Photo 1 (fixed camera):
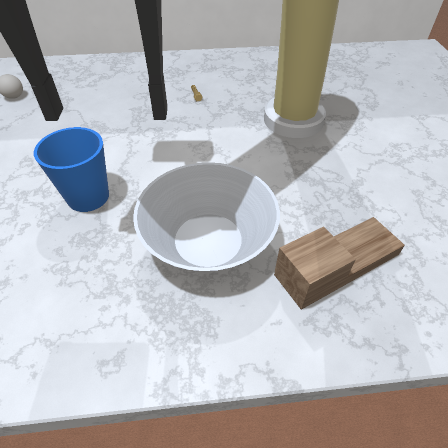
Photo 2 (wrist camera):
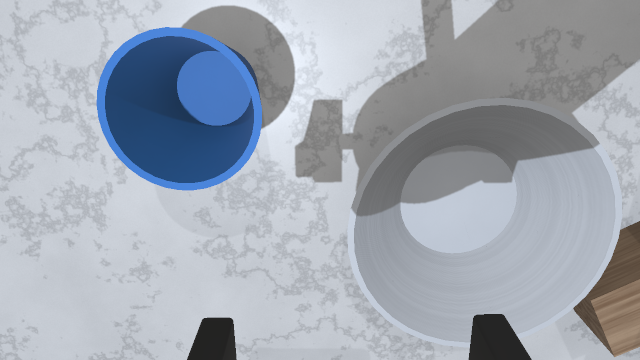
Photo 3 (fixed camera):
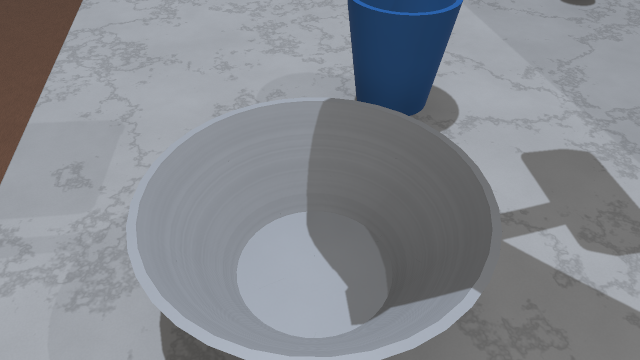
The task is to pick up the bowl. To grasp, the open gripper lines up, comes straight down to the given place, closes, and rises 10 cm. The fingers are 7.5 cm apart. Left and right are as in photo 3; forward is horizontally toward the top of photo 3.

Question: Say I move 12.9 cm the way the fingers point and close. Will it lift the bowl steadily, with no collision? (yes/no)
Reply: no
